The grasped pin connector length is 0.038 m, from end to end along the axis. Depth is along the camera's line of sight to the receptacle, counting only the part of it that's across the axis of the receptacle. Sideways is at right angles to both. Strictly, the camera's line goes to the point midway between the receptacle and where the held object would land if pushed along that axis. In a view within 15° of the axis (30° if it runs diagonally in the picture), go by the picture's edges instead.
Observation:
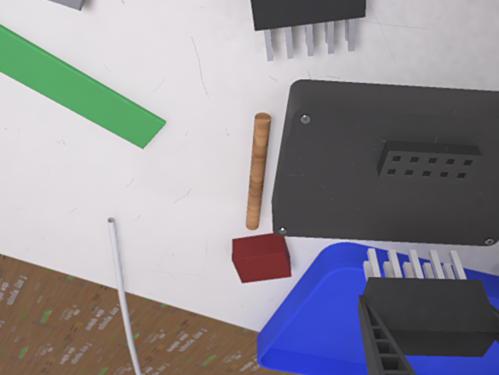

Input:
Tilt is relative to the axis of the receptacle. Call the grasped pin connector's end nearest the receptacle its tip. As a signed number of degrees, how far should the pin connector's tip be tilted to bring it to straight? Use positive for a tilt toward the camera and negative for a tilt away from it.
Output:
+2°
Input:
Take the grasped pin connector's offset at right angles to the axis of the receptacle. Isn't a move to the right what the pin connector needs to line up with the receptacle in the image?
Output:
Yes
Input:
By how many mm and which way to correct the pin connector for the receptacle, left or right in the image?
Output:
18 mm right
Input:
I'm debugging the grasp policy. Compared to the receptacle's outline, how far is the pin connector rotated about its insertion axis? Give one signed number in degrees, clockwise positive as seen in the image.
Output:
-2°
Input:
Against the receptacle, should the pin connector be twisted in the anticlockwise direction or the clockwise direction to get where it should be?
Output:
clockwise
